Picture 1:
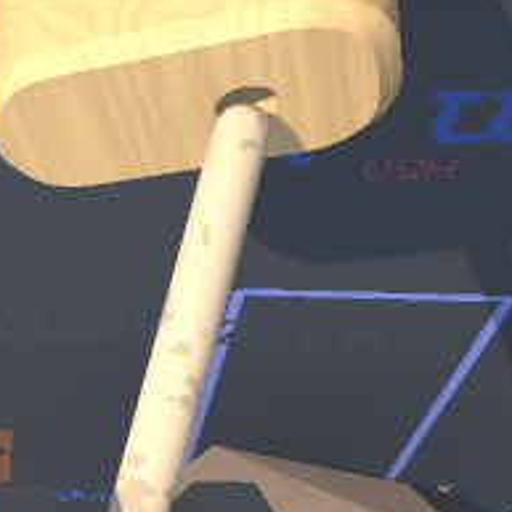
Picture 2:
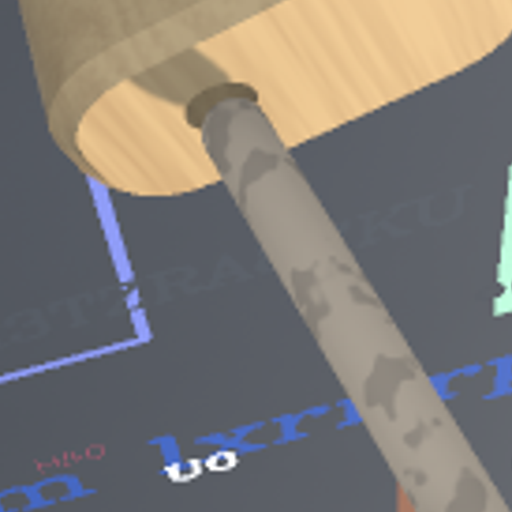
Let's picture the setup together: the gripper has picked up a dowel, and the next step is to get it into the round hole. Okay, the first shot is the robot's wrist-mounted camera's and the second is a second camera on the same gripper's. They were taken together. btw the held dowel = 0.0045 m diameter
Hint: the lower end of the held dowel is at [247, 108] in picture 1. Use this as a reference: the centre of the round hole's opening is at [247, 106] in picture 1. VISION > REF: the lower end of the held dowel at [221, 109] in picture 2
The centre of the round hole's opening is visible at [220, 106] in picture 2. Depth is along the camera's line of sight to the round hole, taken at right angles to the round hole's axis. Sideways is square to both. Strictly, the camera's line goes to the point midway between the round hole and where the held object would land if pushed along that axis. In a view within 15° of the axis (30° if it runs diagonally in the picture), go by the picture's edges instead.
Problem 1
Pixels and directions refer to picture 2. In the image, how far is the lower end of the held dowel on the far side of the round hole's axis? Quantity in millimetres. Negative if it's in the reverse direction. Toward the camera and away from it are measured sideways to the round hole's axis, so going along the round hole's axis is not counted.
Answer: 0.0
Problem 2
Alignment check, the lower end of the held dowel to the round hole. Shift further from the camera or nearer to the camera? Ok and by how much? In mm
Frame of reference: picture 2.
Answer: 0.0 mm
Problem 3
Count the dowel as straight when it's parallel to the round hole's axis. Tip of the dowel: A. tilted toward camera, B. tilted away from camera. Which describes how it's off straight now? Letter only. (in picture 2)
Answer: B
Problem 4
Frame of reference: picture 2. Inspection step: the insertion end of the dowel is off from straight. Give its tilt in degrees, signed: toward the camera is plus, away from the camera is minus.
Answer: -5°
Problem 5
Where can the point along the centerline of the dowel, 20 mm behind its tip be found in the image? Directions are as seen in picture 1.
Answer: [191, 320]
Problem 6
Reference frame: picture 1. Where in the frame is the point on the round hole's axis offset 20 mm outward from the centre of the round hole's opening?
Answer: [247, 312]
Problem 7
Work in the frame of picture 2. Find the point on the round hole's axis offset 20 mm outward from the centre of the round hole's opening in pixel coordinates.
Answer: [296, 368]
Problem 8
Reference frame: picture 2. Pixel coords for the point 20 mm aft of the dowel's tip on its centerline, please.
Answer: [356, 334]
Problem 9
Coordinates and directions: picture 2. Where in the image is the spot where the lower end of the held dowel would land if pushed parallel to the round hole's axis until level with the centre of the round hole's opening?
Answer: [220, 106]
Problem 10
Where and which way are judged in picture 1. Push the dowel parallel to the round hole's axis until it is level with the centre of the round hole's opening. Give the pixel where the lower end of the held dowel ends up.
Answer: [247, 106]
